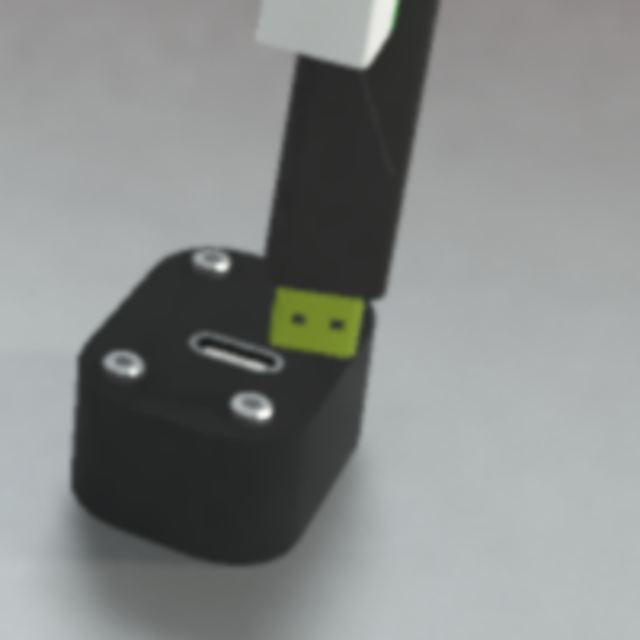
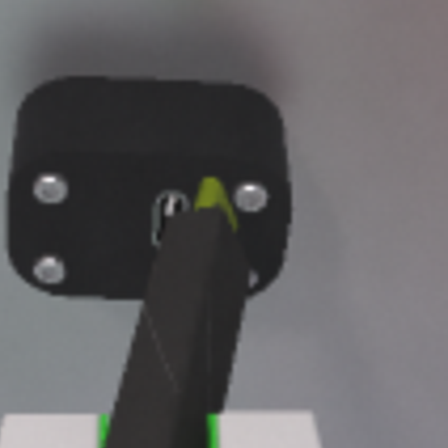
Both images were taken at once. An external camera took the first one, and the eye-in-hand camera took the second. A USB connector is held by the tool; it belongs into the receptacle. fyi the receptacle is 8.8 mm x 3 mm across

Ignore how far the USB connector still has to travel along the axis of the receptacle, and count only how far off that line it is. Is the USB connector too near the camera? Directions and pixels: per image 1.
Yes
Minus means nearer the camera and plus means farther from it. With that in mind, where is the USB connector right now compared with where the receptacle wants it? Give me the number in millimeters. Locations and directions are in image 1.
-7.4 mm
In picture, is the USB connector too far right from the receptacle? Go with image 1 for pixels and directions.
Yes
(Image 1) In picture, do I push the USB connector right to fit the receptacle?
No
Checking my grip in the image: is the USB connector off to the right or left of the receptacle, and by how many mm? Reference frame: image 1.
Right, 7.2 mm
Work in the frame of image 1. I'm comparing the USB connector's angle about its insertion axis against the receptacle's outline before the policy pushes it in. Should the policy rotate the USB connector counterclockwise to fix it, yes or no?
No.
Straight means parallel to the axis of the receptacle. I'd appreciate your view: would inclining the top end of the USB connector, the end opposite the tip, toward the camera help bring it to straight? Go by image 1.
Yes
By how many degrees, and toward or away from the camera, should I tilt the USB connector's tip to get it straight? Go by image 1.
10 degrees, away from the camera.
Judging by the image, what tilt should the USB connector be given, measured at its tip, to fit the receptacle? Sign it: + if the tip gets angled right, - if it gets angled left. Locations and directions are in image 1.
3°
